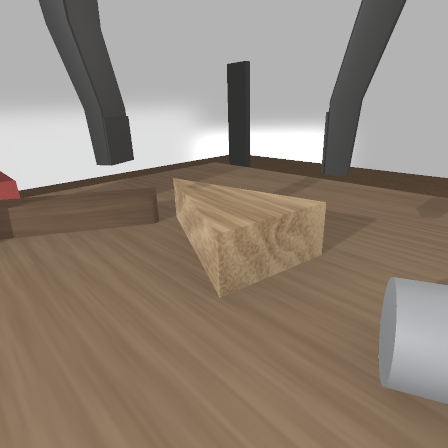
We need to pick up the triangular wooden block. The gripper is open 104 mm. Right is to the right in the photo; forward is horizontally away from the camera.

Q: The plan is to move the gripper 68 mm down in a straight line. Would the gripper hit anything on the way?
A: Yes
